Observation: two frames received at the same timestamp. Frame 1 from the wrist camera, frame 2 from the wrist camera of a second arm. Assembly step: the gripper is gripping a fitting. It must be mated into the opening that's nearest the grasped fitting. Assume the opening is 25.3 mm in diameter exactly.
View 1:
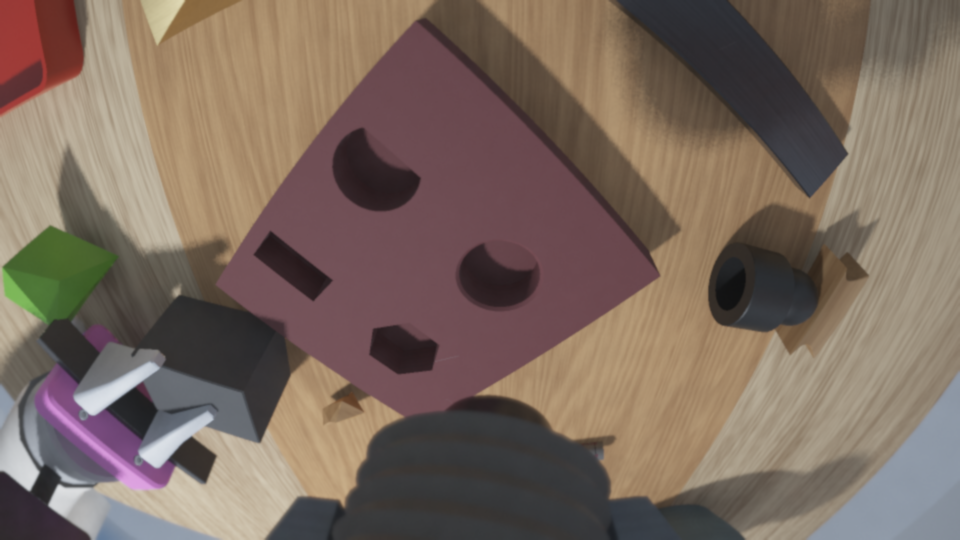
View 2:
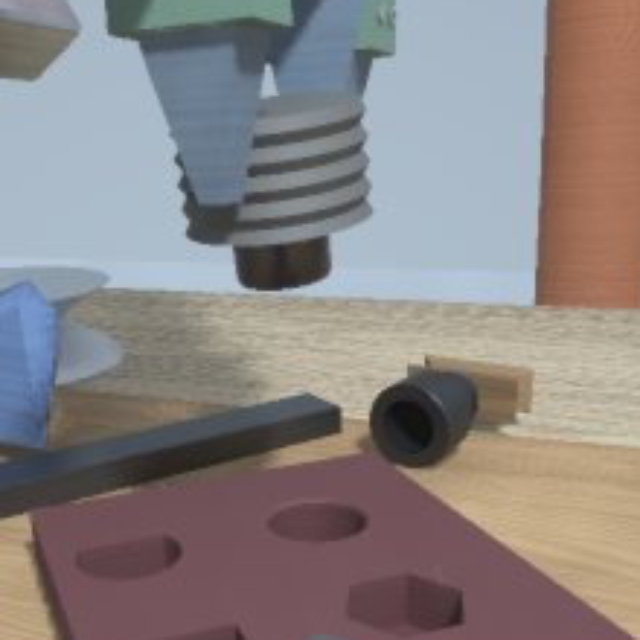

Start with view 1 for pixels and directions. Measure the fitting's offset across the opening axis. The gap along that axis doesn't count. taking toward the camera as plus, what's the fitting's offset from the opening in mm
+7 mm
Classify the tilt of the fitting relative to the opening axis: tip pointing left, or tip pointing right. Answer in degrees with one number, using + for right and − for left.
6.7
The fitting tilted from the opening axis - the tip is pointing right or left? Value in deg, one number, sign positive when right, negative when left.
6.7
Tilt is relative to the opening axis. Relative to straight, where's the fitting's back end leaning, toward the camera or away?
It's leaning toward the camera.
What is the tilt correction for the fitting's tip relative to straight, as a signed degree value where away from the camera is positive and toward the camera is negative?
-2.1°
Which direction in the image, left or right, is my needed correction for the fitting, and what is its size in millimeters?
Left, 1 mm
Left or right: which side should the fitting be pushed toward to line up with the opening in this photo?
left
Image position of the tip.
[496, 431]
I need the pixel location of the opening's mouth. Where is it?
[499, 277]
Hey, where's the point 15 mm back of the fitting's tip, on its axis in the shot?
[483, 497]
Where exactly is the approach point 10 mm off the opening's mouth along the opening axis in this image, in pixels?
[498, 297]
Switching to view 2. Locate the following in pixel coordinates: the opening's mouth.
[316, 518]
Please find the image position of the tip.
[284, 276]
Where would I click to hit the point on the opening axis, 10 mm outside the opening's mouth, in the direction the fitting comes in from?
[315, 483]
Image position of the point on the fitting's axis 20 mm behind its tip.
[275, 190]
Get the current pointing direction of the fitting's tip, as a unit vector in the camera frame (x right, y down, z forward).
[0.13, 0.88, 0.46]
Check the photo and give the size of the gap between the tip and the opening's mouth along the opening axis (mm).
62
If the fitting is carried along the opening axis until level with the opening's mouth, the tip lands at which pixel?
[291, 513]
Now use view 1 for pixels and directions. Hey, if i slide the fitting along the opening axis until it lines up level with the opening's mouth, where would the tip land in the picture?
[502, 257]
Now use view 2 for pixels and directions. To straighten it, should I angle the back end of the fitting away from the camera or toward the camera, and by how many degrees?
Away from the camera, 5.4 degrees
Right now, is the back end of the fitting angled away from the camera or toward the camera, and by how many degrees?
Toward the camera, 5.4 degrees
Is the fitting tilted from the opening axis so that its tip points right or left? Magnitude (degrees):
4.5° right
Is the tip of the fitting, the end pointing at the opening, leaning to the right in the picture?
Yes
